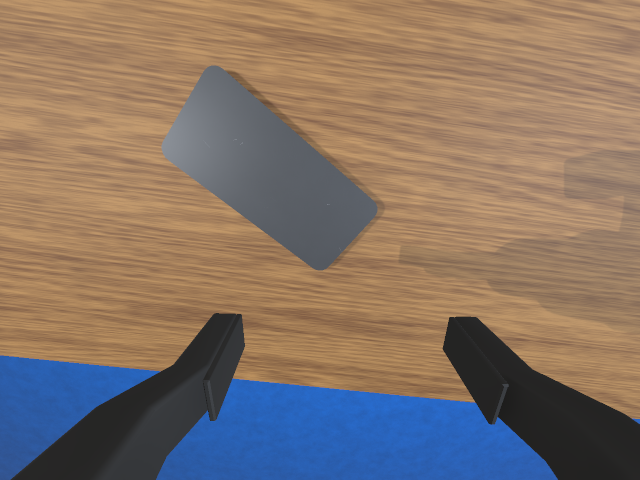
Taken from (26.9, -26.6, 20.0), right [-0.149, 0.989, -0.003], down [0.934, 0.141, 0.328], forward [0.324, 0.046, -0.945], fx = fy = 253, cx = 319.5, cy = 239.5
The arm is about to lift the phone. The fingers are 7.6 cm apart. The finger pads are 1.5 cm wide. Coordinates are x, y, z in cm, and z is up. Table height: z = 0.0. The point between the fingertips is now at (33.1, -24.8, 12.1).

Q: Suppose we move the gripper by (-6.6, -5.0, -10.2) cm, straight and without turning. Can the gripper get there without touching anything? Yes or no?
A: Yes

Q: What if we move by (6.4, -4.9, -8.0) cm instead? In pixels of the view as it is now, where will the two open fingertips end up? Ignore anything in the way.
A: (204, 320) and (306, 322)

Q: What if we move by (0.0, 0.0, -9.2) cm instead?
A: (279, 245) and (385, 246)

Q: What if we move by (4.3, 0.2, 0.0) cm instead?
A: (242, 412) and (418, 414)
